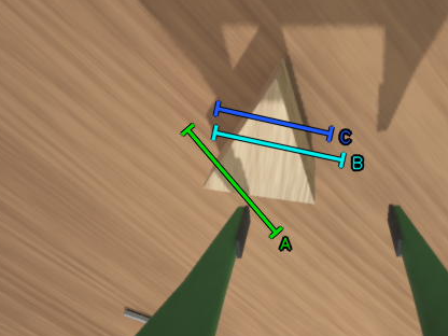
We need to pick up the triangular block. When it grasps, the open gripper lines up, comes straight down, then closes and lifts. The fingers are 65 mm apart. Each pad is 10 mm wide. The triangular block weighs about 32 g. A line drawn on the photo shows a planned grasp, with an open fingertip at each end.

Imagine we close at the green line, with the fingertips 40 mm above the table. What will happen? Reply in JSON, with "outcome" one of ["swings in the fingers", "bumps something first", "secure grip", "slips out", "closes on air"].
{"outcome": "closes on air"}
